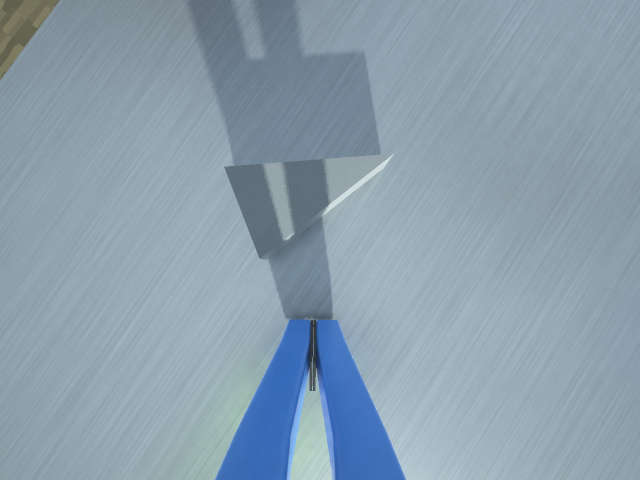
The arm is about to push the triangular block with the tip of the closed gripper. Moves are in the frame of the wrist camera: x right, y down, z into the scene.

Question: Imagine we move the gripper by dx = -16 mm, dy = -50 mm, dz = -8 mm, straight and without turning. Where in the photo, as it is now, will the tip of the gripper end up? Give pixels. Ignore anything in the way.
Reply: (273, 212)

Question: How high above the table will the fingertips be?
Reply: 18 mm

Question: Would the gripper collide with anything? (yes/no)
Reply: yes

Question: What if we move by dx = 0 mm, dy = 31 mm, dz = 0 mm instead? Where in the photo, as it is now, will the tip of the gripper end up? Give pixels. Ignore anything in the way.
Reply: (313, 406)

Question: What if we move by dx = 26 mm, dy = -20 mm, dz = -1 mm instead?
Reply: (375, 286)
